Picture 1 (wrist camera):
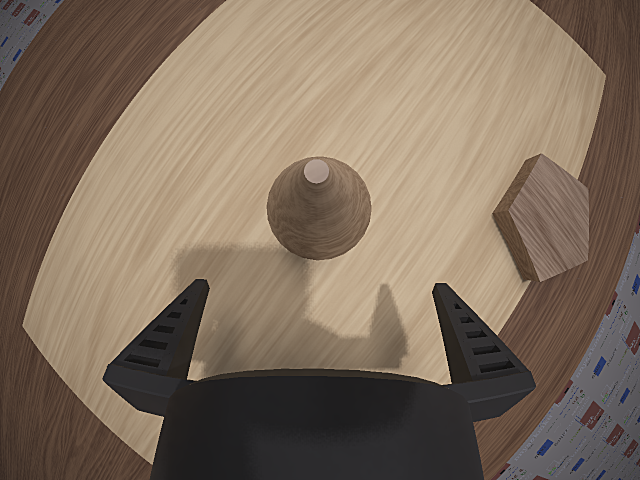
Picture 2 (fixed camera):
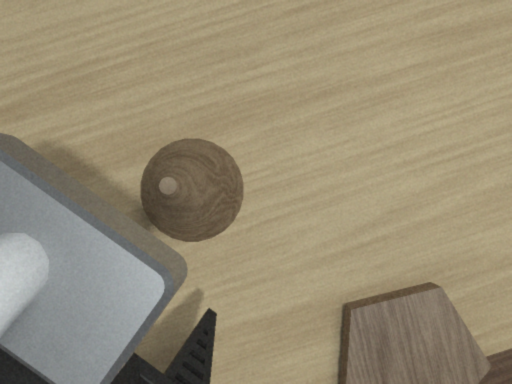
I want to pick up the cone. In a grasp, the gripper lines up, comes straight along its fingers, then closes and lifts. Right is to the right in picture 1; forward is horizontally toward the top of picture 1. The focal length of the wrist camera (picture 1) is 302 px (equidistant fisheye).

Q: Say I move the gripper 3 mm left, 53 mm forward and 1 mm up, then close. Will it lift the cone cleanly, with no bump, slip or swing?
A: Yes.

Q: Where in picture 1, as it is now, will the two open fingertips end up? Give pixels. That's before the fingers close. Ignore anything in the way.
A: (204, 142) and (424, 143)
